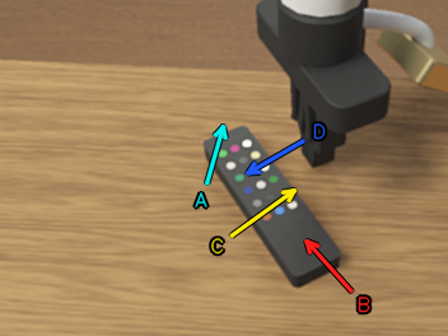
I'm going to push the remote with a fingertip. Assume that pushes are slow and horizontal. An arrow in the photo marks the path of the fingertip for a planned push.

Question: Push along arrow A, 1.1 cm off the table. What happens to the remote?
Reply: It slides, and turns clockwise by about 20° (seen from above).

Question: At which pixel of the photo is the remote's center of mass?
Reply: [268, 201]

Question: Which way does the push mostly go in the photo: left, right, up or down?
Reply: up
